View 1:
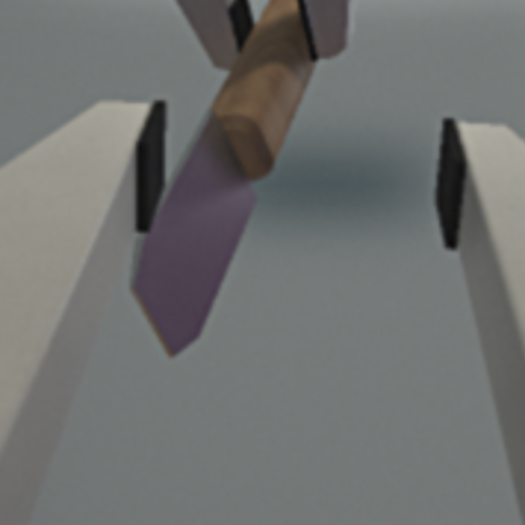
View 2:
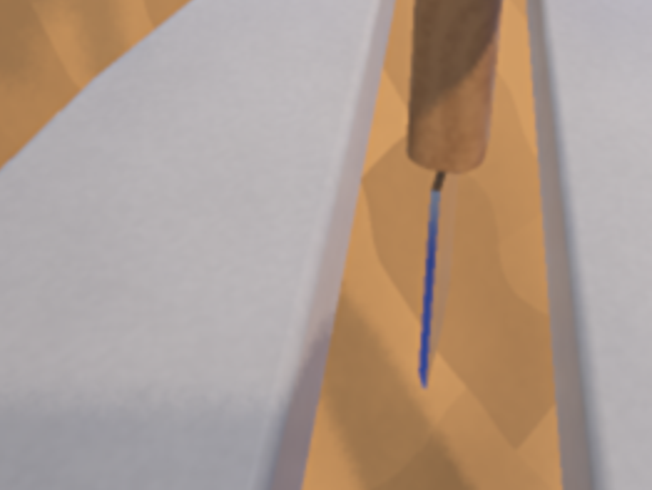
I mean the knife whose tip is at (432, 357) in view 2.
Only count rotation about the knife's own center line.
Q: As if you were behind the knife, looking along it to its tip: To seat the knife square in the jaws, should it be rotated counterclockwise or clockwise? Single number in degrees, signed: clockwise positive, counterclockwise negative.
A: -9
